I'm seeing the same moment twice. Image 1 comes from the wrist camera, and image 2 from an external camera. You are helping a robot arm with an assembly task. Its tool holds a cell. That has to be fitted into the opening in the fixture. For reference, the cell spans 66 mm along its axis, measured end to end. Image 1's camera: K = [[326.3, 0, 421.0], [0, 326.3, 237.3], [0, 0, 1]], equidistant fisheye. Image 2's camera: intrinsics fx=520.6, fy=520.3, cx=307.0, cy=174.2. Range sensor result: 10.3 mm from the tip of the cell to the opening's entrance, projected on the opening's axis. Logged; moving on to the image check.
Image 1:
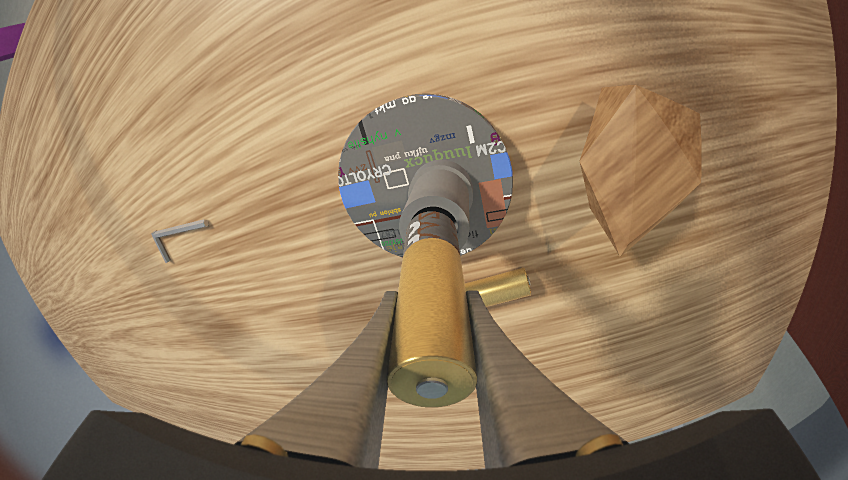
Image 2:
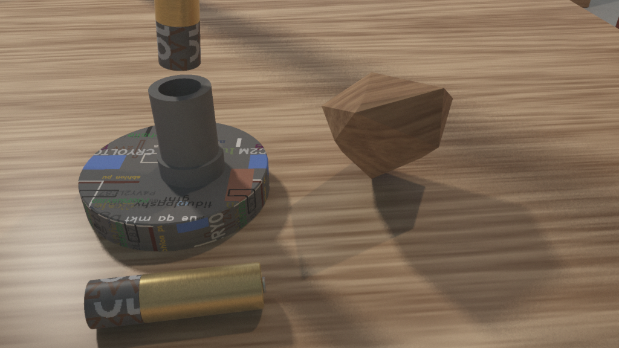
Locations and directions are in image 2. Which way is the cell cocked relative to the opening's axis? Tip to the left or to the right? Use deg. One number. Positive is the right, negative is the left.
-5

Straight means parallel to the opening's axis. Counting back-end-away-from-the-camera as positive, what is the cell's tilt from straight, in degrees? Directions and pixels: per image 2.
-2 degrees

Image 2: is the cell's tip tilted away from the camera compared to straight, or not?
yes

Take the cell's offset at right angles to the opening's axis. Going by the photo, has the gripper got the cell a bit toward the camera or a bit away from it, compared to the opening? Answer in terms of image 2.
A bit away from the camera, 3 mm.

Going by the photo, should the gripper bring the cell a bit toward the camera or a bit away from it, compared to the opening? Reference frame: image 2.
A bit toward the camera, 3 mm.
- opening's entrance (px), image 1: [433, 228]
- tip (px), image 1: [431, 234]
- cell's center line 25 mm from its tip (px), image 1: [431, 273]
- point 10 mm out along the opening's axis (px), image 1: [431, 241]
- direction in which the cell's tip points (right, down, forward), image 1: [0.02, -0.48, 0.88]
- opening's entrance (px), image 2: [179, 87]
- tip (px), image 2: [179, 62]
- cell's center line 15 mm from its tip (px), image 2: [178, 30]
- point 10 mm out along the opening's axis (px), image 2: [176, 66]
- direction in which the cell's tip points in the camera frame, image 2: [-0.10, 0.81, 0.58]
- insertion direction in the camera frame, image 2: [0.01, 0.82, 0.57]
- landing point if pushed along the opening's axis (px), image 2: [183, 84]
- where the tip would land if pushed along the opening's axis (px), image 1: [434, 221]
